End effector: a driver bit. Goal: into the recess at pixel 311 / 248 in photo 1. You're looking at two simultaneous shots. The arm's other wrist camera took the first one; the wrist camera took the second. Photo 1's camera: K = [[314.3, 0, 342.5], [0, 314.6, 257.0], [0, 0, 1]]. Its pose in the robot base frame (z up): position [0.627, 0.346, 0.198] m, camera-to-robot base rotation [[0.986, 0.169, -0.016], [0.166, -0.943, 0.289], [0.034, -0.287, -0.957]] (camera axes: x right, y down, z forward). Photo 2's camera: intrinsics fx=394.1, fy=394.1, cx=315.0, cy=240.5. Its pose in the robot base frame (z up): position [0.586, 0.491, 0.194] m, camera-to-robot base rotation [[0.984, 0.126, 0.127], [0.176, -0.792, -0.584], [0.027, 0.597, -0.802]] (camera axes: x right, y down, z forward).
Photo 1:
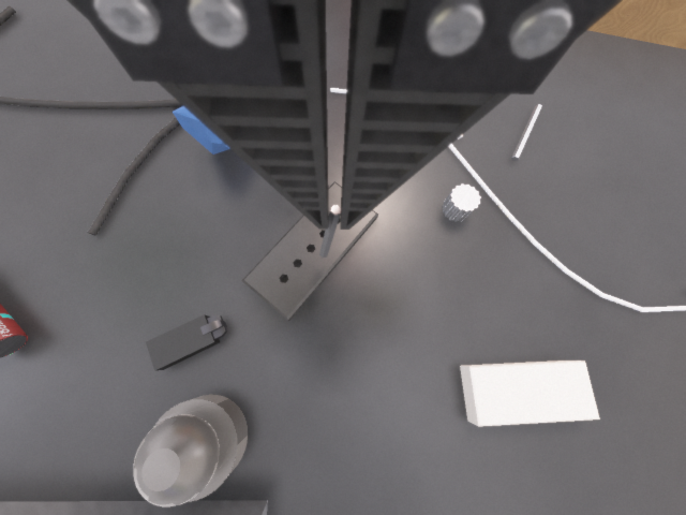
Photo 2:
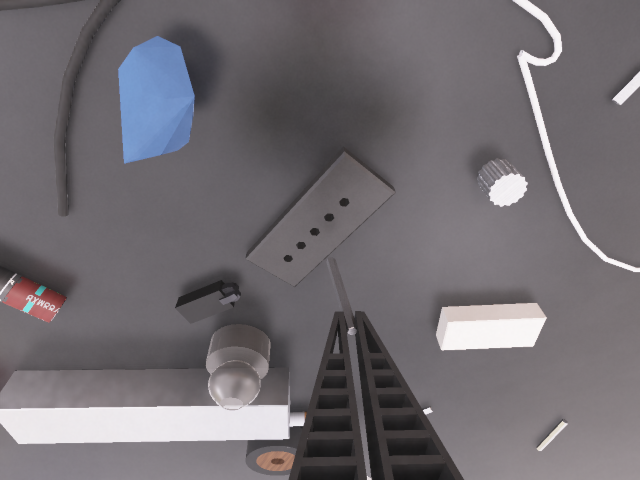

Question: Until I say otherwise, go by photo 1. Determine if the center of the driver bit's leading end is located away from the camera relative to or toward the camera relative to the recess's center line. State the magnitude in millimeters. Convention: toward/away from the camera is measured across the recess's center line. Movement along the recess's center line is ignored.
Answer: 8 mm toward
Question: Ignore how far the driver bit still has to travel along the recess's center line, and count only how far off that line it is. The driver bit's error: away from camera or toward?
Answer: Toward the camera.
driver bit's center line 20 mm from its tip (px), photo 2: [340, 290]
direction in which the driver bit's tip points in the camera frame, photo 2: [-0.15, -0.55, 0.82]
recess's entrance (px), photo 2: [314, 231]
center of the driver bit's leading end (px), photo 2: [330, 260]
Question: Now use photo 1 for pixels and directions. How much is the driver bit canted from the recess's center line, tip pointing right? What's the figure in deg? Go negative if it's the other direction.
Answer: -7
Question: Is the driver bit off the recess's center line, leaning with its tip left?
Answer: yes
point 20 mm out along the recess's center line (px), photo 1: [308, 233]
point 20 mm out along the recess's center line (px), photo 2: [316, 260]
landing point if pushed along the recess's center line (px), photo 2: [329, 243]
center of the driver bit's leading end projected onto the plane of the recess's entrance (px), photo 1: [324, 261]
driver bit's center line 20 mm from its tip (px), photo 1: [328, 236]
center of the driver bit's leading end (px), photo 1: [323, 254]
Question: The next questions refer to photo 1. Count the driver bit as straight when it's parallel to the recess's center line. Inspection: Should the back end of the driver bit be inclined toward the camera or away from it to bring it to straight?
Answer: The back end should be inclined 2° toward the camera.
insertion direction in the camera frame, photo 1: [-0.03, 0.29, 0.96]
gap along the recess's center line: 12 mm
